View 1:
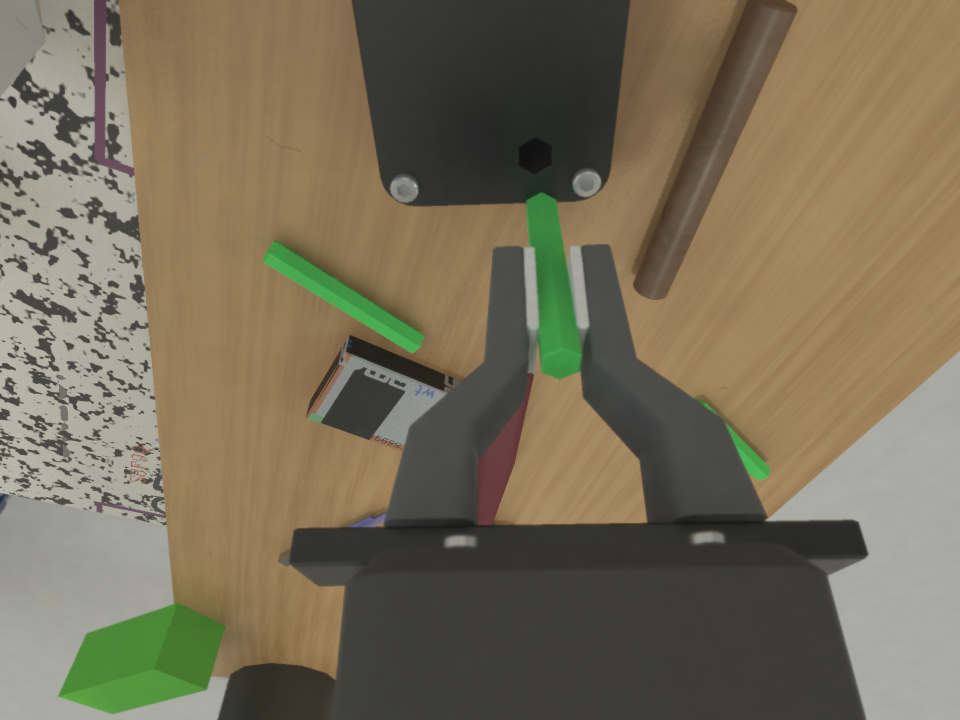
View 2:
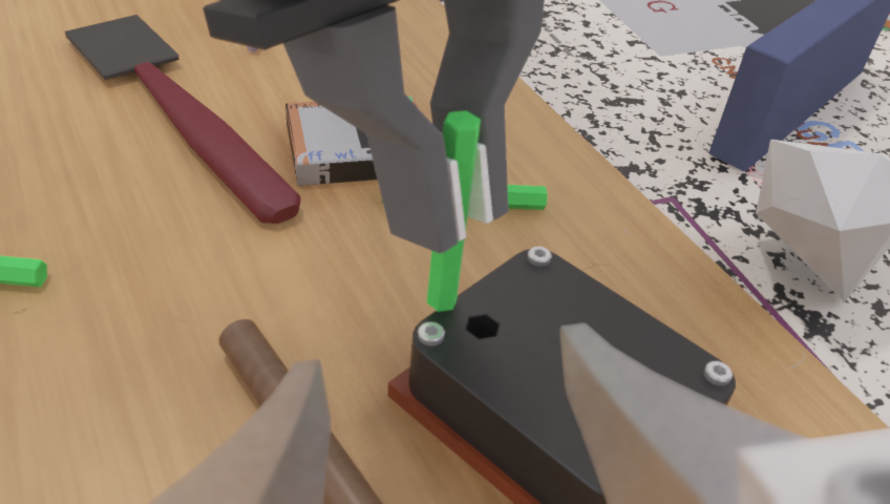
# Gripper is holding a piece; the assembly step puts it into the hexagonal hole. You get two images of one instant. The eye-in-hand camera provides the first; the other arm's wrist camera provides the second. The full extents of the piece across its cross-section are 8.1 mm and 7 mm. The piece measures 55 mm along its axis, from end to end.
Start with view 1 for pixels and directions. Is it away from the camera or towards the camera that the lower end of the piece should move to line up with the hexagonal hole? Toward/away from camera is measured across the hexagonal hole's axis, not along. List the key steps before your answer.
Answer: View 1: tip at (540, 206), hexagonal hole at (535, 156)
View 2: tip at (441, 301), hexagonal hole at (482, 325)
Let g be the gap along the axis, d the offset away from view 1's camera, and s the offset to the right in view 1
s ≈ -0.2 mm
In view 1 it looks 11.5 mm out along the axis: 0.44 g + 0.9 d = 11.5
In view 2 it looks 4.3 mm out along the axis: 0.69 g + 0.32 d - 0.65 s = 4.3
Solving: g = 0.2 mm, d = 12.7 mm
=> Towards

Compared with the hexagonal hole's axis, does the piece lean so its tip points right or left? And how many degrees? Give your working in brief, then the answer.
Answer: Tip at (540, 206)
50 mm back along its center line: (558, 346)
If it were straight, that would be at (558, 346)
The difference has a component of 0.0 px left
At about 5.48 px/mm, that's 0.0 / 5.48 = 0.0 mm
Its tail end leans asin(0.0 / 50) = 0° that way
=> 0°
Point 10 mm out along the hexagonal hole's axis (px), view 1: (538, 178)
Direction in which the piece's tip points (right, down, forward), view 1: [0.00, -0.70, 0.71]
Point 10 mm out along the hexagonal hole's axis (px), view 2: (487, 297)
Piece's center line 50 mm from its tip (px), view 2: (460, 139)
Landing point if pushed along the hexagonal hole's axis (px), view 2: (441, 302)
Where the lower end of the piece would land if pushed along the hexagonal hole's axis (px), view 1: (540, 206)
